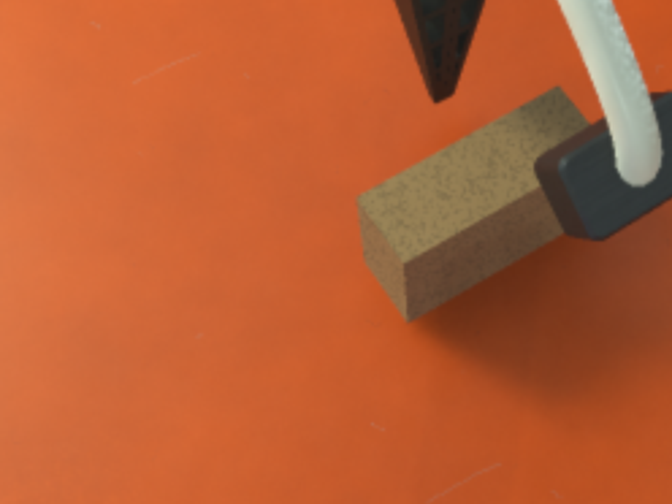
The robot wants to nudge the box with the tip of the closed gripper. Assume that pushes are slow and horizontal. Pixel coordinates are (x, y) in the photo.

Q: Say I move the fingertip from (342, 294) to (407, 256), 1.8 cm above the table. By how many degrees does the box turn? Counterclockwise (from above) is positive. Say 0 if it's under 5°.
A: 0
